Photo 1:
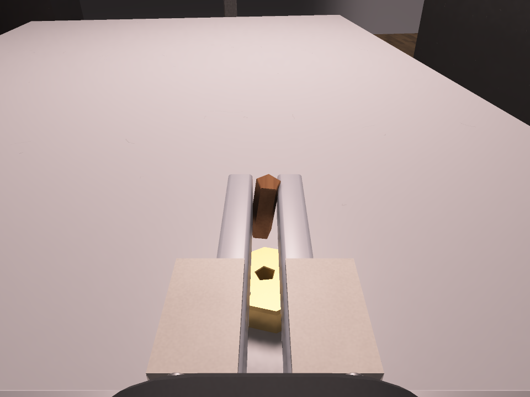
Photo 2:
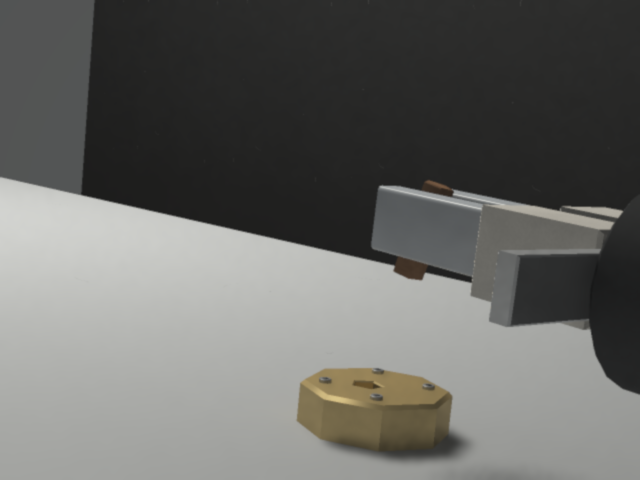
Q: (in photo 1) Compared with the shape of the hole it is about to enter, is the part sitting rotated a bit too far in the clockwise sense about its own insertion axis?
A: Yes
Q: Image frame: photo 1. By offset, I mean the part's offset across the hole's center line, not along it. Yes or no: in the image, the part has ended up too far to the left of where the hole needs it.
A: Yes
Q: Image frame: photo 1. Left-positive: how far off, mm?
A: 2.1 mm
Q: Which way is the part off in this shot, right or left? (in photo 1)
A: It's off to the left.
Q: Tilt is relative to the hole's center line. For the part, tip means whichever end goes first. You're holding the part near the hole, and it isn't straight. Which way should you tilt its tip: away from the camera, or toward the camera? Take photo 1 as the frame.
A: toward
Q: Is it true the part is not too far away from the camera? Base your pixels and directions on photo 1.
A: Yes
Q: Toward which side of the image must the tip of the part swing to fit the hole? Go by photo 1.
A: Right
